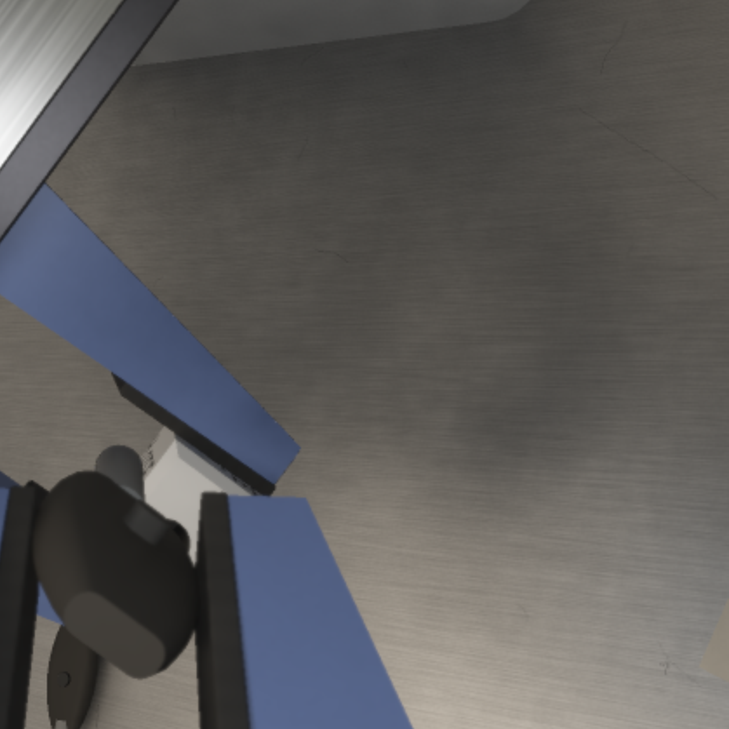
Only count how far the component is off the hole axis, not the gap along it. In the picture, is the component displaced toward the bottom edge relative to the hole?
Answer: No

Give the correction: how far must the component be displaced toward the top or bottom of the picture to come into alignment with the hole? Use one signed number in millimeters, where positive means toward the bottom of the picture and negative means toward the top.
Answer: +15 mm

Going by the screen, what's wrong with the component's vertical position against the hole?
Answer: It's high

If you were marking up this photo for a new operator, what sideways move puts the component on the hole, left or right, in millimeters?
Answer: Right, 6 mm

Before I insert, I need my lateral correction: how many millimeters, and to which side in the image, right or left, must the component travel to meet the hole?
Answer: 6 mm, right

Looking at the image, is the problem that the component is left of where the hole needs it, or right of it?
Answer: It's left of it.
